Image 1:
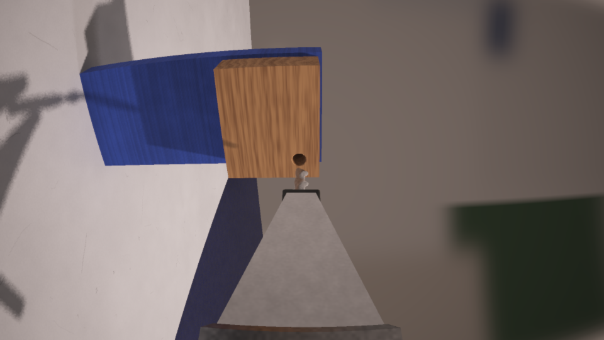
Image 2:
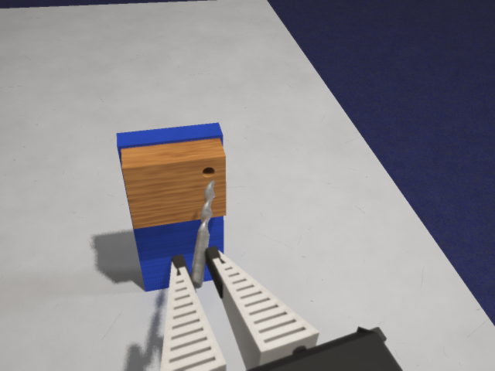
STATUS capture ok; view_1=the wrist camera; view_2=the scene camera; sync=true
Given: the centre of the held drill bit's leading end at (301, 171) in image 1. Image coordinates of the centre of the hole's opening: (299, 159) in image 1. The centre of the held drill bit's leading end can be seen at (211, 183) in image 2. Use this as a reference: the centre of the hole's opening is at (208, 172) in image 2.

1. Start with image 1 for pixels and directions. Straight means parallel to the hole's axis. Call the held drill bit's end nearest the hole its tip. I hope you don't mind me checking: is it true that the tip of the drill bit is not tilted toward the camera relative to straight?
Yes

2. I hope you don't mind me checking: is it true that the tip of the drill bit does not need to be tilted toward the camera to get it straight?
No
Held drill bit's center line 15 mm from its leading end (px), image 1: (301, 182)
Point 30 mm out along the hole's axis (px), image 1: (298, 199)
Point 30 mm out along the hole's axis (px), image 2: (218, 209)
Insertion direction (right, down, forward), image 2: [-0.23, -0.64, 0.73]
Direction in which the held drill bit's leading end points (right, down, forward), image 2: [0.04, -0.65, 0.76]
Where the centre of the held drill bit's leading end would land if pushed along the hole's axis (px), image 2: (207, 170)
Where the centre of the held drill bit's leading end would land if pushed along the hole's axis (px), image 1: (302, 159)

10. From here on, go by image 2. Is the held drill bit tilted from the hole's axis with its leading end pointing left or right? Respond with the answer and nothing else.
Right

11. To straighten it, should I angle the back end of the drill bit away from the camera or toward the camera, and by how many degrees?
Away from the camera, 3 degrees

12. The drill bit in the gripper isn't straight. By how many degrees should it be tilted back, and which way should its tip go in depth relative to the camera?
3°, tip toward the camera
